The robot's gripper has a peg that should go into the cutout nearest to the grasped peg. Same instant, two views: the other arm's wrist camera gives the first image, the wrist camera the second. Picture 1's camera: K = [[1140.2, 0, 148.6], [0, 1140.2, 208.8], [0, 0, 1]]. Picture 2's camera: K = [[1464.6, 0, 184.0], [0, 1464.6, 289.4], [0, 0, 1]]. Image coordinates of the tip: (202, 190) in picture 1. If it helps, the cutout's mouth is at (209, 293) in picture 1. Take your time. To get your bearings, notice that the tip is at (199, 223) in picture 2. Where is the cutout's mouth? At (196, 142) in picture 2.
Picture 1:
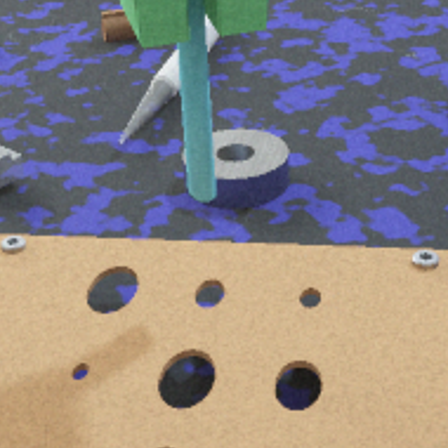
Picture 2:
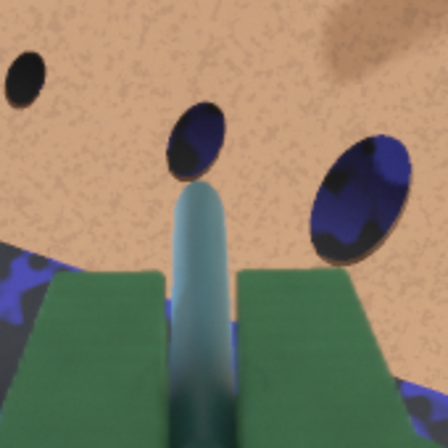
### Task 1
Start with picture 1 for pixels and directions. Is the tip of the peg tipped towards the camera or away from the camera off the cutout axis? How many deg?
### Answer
0 degrees

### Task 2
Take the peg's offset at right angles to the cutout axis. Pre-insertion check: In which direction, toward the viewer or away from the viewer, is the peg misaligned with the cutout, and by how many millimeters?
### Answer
Toward the viewer, 1.0 mm

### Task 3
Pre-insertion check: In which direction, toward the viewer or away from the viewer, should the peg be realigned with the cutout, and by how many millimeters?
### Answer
Away from the viewer, 1.0 mm

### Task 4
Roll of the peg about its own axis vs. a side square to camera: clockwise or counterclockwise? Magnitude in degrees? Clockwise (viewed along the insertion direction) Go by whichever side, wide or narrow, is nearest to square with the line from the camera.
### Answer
counterclockwise, 11 degrees

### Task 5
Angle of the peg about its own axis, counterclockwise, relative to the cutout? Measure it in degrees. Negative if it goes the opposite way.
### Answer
+22

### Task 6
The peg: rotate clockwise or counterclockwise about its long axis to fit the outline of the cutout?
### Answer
clockwise

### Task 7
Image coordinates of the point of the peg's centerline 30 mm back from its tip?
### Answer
(192, 46)

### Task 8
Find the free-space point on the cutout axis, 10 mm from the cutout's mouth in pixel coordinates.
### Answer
(206, 252)

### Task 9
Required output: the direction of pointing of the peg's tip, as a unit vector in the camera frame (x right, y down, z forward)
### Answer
[0.08, 0.86, 0.50]

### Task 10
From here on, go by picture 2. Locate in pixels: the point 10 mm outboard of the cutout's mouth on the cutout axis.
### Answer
(196, 175)

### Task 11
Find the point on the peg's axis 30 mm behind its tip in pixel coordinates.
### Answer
(201, 374)

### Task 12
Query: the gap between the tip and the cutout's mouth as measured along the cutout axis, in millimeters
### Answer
25.1 mm

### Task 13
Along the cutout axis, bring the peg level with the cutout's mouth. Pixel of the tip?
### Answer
(198, 134)

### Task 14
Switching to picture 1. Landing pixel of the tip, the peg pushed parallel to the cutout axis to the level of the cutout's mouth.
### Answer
(209, 296)

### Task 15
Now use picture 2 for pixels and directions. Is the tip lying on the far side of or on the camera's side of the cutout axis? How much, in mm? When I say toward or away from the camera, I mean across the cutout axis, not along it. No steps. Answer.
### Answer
camera's side, 1.0 mm

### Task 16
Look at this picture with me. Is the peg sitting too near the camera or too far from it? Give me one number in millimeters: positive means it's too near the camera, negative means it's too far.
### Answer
+1.0 mm
